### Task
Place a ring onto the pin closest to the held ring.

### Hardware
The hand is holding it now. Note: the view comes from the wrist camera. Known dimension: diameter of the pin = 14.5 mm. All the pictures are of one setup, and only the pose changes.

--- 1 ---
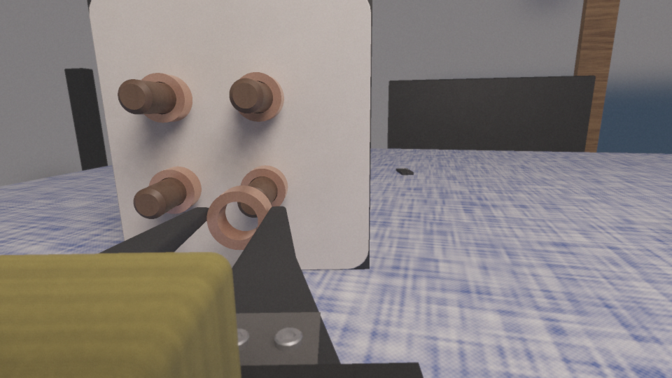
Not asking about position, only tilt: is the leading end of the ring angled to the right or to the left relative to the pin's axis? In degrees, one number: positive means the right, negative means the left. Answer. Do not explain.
0
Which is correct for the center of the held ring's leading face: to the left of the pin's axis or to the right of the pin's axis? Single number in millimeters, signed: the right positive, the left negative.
0
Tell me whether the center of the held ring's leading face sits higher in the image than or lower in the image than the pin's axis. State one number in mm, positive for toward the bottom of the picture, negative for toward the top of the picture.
0

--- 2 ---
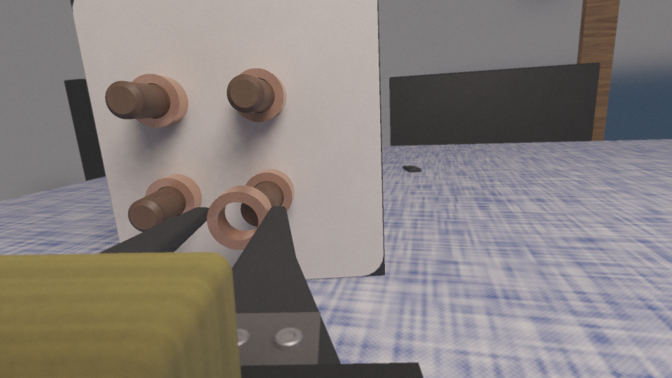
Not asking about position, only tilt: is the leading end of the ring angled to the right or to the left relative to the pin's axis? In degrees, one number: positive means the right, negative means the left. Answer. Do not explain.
-1
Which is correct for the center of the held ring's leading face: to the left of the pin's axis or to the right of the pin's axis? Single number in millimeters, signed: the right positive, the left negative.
-5
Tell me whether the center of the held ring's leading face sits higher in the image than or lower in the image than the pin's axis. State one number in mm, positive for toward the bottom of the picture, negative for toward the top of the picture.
0

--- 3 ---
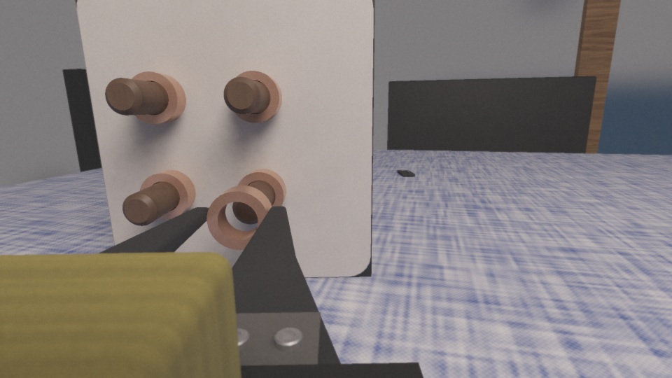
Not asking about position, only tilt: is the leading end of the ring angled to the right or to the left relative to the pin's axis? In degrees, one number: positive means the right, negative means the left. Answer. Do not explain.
0
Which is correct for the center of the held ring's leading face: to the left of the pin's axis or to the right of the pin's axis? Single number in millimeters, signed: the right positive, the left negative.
0
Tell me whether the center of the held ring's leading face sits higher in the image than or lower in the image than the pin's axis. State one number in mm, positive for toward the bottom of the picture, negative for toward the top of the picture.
0

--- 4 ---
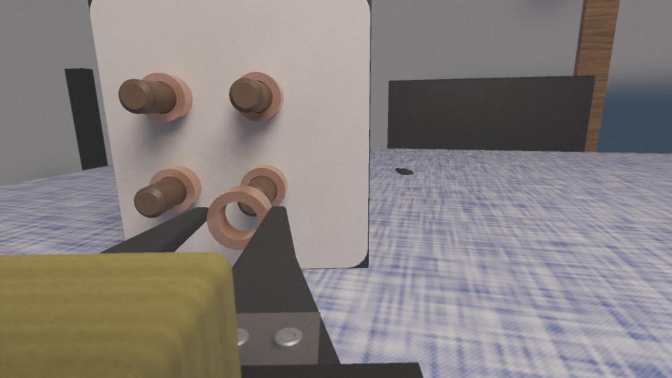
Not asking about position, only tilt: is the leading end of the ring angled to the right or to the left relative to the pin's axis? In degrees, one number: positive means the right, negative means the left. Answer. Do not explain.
0
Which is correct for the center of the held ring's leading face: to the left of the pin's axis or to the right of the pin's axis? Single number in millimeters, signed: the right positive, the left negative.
0
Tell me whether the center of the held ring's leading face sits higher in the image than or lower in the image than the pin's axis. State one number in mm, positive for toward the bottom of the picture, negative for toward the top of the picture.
0

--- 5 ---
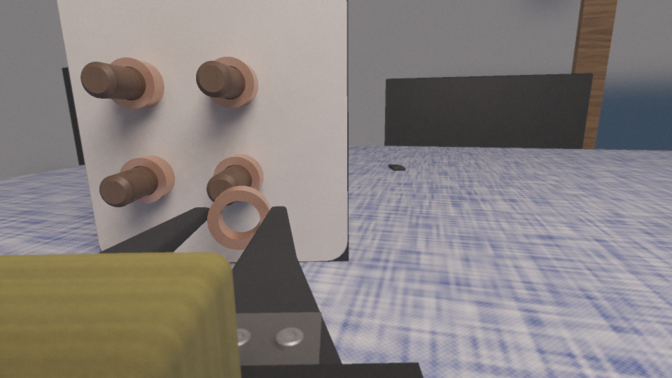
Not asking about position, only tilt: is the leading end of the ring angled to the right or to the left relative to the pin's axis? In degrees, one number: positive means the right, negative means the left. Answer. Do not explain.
-9
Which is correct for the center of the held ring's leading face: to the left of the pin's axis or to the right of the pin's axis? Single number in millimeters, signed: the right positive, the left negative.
11
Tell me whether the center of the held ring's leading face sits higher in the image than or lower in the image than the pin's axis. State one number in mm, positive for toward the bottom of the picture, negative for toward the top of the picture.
7
